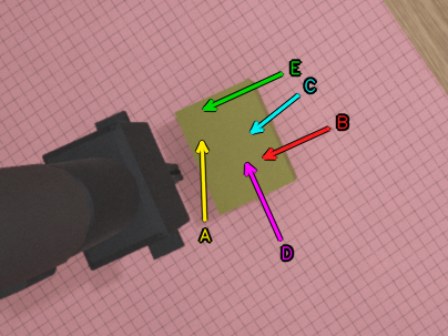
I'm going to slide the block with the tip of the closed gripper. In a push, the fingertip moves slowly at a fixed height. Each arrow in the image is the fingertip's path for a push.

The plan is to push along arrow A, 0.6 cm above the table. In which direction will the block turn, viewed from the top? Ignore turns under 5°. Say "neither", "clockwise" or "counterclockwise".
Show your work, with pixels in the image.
The push goes from (204, 219) to (202, 142).
In the image, it goes mostly up.
The center of mass is at (238, 145).
The push's line passes left of the center of mass.
Pushing up, left of the center of mass, turns it clockwise.
Answer: clockwise
